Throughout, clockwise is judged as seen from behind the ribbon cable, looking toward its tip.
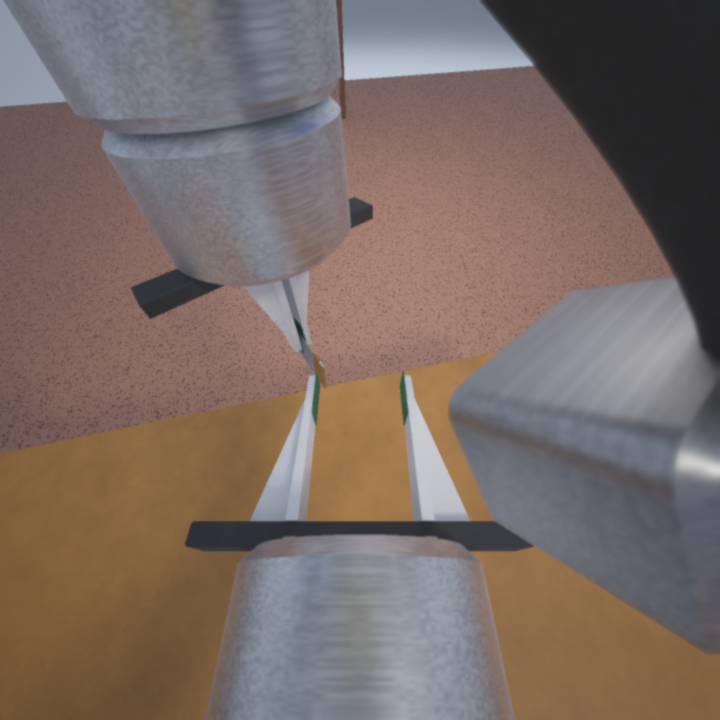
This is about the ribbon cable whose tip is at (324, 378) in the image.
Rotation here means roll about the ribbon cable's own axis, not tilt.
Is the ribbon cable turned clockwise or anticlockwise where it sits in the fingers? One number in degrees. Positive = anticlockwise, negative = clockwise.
7
